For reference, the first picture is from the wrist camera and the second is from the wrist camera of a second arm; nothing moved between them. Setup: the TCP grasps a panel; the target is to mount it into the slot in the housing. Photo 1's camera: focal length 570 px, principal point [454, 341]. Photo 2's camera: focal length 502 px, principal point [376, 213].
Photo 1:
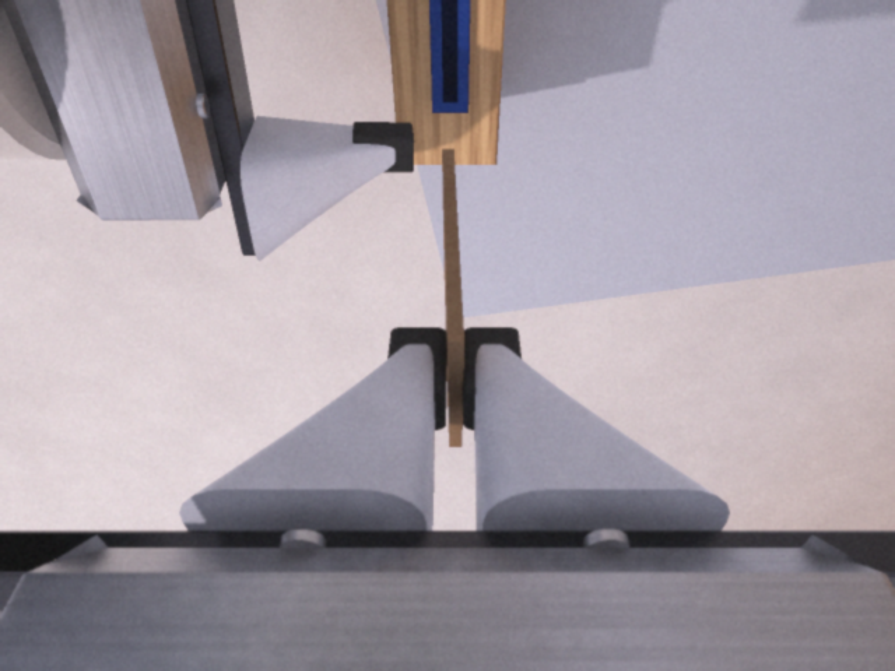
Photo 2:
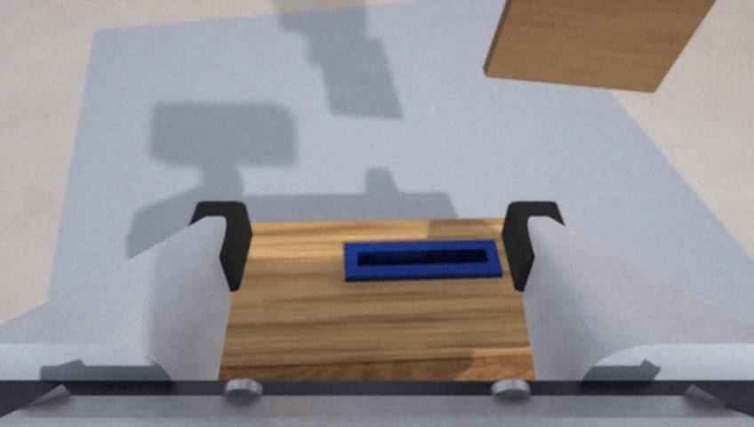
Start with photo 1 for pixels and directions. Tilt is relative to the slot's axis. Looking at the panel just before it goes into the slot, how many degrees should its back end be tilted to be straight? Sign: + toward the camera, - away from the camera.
+6°

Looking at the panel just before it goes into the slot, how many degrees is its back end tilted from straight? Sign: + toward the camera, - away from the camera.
-6°

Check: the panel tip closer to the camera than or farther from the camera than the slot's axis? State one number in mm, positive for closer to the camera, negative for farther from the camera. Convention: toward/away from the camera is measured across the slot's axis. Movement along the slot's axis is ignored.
-21
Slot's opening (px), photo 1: [449, 39]
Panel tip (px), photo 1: [448, 211]
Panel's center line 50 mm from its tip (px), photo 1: [455, 380]
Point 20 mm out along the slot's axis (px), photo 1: [448, 64]
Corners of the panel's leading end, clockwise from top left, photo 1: [441, 148], [454, 148], [454, 263], [443, 263]
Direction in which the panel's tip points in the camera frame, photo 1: [-0.03, -0.77, 0.64]
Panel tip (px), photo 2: [569, 81]
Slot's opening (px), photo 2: [422, 257]
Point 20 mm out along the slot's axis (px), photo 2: [432, 210]
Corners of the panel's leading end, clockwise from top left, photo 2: [482, 69], [648, 85], [653, 93], [485, 77]
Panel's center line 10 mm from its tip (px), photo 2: [594, 32]
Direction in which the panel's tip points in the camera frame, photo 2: [-0.15, 0.66, 0.74]
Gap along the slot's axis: 57 mm
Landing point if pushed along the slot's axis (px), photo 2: [499, 254]
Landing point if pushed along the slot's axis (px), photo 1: [451, 114]

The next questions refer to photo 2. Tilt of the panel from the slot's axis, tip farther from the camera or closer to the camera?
Closer

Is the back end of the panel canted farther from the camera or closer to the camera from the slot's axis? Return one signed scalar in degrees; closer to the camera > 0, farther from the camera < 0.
-5
